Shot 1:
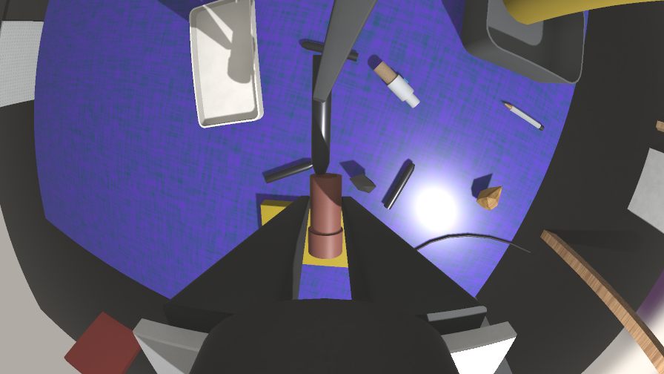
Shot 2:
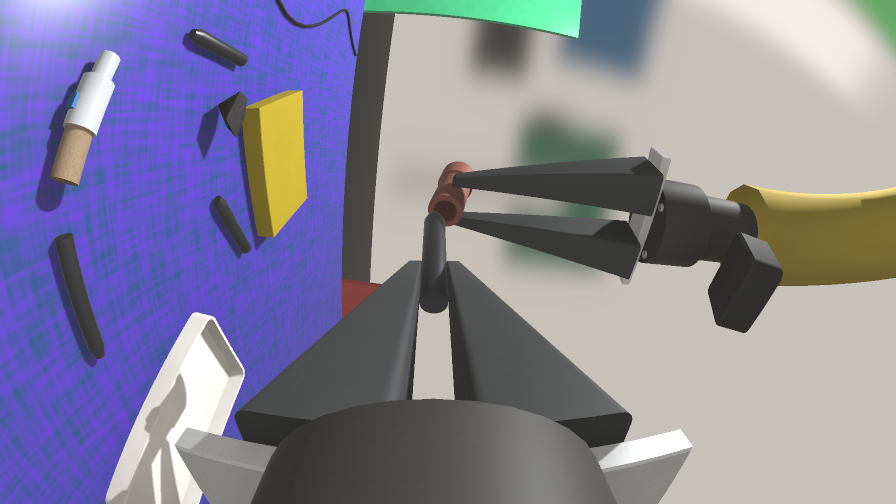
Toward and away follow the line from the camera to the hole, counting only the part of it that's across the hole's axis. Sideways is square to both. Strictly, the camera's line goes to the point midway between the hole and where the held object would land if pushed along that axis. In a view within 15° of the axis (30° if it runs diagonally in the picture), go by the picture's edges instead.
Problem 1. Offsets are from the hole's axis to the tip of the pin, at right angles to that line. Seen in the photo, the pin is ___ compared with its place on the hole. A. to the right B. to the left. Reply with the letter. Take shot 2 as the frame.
B
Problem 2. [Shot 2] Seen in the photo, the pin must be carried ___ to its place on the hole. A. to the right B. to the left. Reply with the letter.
A
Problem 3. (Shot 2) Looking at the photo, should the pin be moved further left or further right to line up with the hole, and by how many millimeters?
Further right, 4.3 mm
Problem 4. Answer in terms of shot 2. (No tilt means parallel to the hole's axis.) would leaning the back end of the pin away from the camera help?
yes
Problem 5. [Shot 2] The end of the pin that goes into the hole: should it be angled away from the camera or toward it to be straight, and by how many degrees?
Toward the camera, 4°
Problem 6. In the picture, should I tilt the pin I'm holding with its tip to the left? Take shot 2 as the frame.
No
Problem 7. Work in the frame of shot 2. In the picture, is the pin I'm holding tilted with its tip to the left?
Yes
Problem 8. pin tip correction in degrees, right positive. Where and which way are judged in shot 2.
11
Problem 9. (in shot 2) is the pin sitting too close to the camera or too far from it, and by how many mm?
too far from the camera, 5.4 mm
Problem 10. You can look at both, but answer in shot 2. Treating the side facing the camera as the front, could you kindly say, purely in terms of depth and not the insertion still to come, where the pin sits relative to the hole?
Behind it
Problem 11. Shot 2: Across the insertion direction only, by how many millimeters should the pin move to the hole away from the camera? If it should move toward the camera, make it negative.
-5.4 mm
